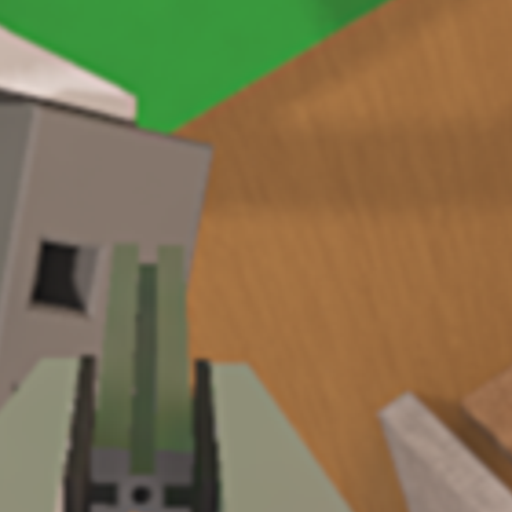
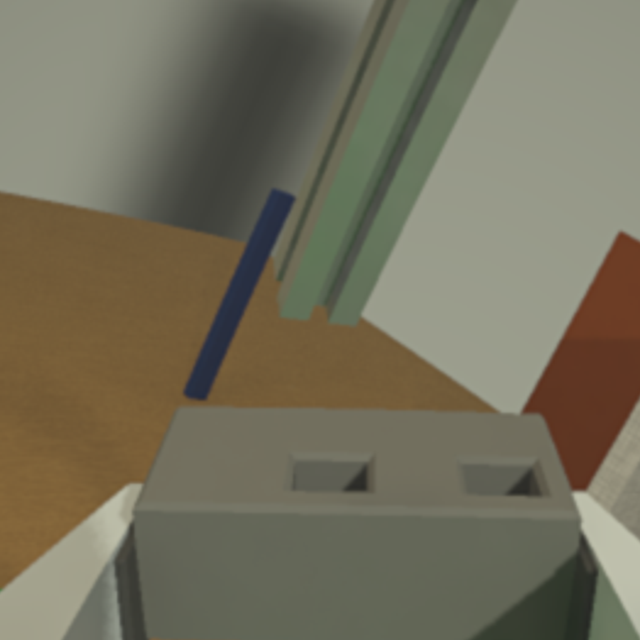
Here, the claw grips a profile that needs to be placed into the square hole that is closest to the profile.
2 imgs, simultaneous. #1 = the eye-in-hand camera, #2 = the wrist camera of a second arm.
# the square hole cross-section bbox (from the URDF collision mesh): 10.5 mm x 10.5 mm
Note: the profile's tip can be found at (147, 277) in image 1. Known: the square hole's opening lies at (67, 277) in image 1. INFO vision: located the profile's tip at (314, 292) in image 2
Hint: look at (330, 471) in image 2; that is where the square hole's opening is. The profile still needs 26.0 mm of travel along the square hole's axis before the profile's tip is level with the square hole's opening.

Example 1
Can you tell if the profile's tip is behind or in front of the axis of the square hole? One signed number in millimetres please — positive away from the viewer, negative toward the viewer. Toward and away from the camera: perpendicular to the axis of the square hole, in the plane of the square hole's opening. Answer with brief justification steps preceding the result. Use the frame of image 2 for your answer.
Image 2: tip at (314, 292), square hole at (330, 471)
Image 1: tip at (147, 277), square hole at (67, 277)
Let g be the gap along the axis, d the offset away from image 2's camera, and s the offset to the right in image 2
s ≈ -2.3 mm
In image 2 it looks 22.9 mm out along the axis: 0.89 g + 0.45 d = 22.9
In image 1 it looks 11.3 mm out along the axis: 0.47 g + 0.88 d + 0.06 s = 11.3
Solving: g = 26.2 mm, d = -1.0 mm
Answer: -1.0

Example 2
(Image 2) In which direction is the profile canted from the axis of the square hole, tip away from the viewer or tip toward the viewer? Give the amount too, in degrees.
29° away

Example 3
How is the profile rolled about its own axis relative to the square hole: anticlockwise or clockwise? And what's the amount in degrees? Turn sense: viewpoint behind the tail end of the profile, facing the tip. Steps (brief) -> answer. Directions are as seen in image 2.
Across its tip, its midline runs from (276, 288) to (351, 297)
Matched to the square hole, that would run from (276, 282) to (351, 303)
So it's rolled about 13° anticlockwise
Answer: 13° anticlockwise

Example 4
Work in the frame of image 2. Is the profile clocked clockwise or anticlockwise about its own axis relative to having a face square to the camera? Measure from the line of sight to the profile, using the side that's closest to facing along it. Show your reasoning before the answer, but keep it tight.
Across its tip, its midline runs from (276, 288) to (351, 297)
Square to the camera, that would run from (277, 278) to (350, 307)
So it's rolled about 22° anticlockwise
Answer: anticlockwise

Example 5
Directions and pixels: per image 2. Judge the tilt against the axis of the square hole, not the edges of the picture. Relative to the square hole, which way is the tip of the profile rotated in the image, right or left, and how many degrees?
Left, 16 degrees

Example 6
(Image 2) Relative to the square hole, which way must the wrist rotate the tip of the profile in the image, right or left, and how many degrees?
Right, 16 degrees

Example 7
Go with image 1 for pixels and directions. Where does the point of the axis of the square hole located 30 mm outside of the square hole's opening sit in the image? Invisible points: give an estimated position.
(164, 296)

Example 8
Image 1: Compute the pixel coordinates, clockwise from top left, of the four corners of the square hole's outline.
(44, 239), (101, 249), (90, 313), (32, 304)

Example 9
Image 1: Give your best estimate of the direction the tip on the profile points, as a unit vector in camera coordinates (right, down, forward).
[0.01, -0.41, 0.91]

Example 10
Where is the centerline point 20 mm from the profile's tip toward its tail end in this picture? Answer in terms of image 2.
(363, 176)

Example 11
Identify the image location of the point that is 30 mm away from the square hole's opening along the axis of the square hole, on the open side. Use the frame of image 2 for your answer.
(332, 261)

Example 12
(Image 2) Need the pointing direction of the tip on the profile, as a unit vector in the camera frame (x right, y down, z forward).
[-0.32, 0.49, 0.81]

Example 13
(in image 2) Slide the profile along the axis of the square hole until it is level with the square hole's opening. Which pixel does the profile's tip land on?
(314, 473)

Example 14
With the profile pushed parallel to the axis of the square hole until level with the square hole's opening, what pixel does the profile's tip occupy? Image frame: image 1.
(65, 262)
